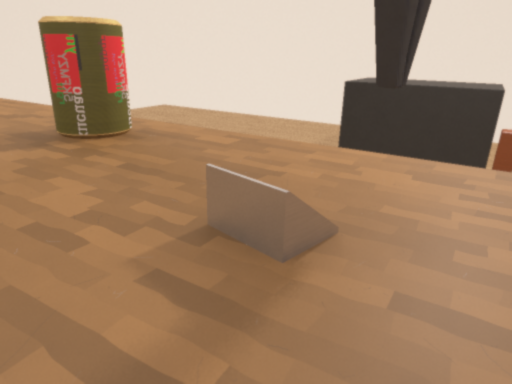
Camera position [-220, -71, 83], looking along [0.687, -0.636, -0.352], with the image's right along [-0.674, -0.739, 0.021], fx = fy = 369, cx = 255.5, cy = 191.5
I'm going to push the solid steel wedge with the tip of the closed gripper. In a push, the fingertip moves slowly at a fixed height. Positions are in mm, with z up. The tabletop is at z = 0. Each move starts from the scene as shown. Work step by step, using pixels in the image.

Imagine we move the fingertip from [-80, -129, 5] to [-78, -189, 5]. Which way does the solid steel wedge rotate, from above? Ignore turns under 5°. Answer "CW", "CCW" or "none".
Center of mass: [264, 211]
Path: [133, 242] to [236, 206]
Looking along the push, its line passes 24 mm left of the center of mass.
Pushing on the left turns it clockwise.
Answer: CW

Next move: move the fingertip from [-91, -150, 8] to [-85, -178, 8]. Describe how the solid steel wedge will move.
Center of mass: [264, 211]
Path: [188, 230] to [229, 209]
Looking along the push, its line passes 18 mm left of the center of mass.
Pushing on the left turns it clockwise.
Answer: It slides, and turns clockwise by about 30° (seen from above).

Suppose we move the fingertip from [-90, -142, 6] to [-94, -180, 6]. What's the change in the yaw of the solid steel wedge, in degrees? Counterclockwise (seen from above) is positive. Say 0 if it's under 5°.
Center of mass: [264, 211]
Path: [171, 239] to [242, 219]
Looking along the push, its line passes 8 mm left of the center of mass.
Pushing on the left turns it clockwise.
Answer: -21

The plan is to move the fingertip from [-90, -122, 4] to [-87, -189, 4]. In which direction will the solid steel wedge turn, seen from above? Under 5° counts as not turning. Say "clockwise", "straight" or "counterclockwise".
Center of mass: [264, 211]
Path: [127, 258] to [248, 213]
Looking along the push, its line passes 15 mm left of the center of mass.
Pushing on the left turns it clockwise.
Answer: clockwise
